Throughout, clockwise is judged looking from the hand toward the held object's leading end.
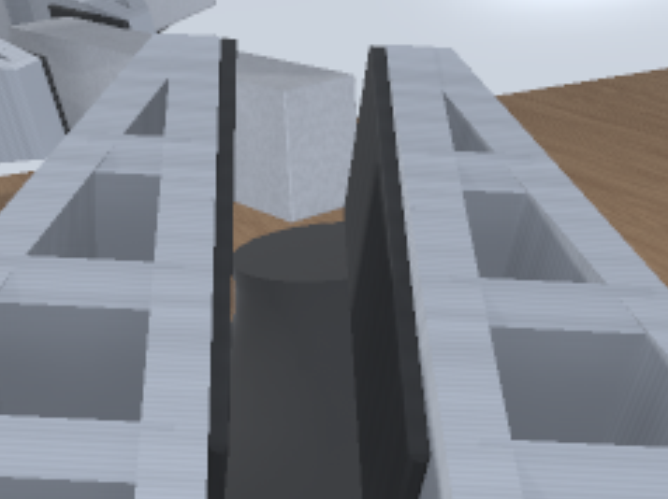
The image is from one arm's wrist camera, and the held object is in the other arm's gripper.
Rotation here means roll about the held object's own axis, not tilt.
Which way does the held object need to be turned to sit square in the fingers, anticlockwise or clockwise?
clockwise
